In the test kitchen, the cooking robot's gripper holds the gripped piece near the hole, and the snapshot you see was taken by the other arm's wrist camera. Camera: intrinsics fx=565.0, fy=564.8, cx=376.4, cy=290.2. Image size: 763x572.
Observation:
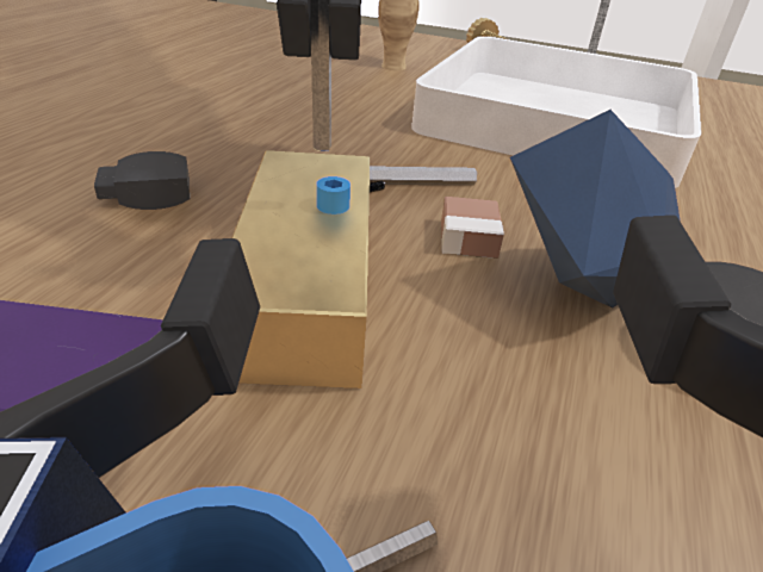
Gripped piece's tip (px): (322, 148)
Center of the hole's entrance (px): (333, 183)
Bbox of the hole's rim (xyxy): [324, 179, 342, 188]
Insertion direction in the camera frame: [-0.06, 0.80, 0.60]
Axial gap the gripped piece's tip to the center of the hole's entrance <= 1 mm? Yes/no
No
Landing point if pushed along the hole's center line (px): (322, 184)
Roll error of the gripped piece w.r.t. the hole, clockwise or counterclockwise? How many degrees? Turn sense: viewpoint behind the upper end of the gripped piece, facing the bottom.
Unclear from this view: probably between 30.0 degrees clockwise and 0.0 degrees. I'd look again from closer, or from another side.
